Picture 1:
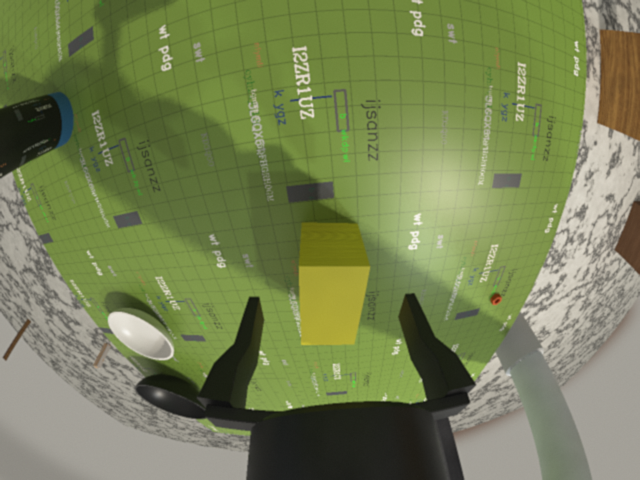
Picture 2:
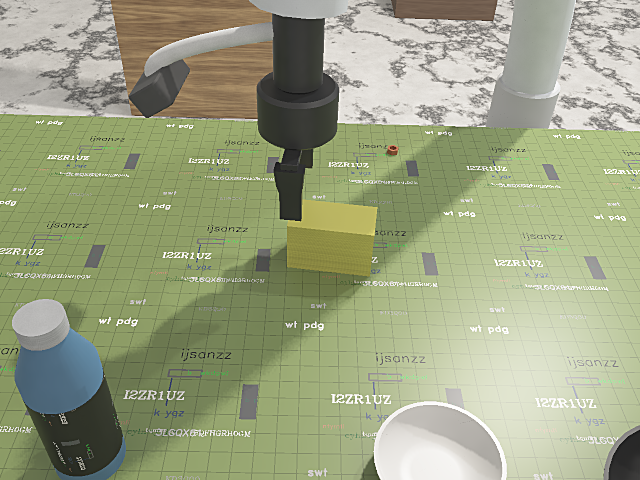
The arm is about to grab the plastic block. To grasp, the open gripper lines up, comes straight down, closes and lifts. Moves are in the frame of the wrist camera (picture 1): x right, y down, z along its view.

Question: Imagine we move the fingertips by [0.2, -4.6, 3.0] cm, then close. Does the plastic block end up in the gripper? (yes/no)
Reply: no

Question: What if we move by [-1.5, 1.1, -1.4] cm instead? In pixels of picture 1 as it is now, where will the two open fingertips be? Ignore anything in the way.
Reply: [228, 334] and [380, 333]

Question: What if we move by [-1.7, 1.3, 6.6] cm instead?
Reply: [259, 302] and [355, 301]

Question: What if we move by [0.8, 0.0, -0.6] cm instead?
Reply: [275, 312] and [418, 307]

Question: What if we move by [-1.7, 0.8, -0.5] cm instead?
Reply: [230, 323] and [372, 323]

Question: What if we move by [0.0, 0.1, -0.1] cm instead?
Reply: [261, 311] and [402, 308]

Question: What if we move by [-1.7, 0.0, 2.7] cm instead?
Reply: [246, 297] and [364, 296]

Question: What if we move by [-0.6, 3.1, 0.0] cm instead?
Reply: [254, 359] and [387, 356]
